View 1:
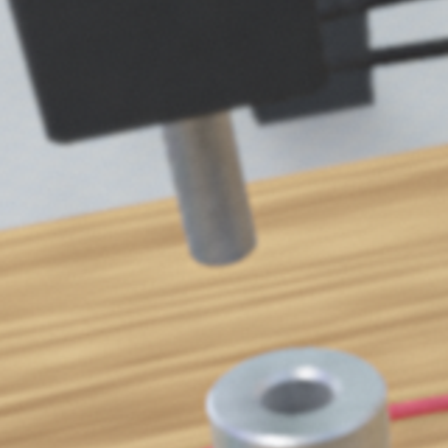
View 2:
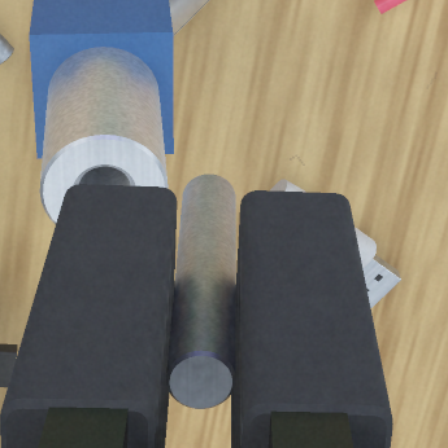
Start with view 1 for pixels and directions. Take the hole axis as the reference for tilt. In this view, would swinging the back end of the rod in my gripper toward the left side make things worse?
Yes
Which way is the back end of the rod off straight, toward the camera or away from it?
Toward the camera, by 6°.
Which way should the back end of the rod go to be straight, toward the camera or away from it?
Away from the camera, by 6°.
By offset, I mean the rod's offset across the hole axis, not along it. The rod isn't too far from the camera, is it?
Yes, it is.
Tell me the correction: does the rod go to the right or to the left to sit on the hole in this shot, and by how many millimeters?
To the right, 4.8 millimeters
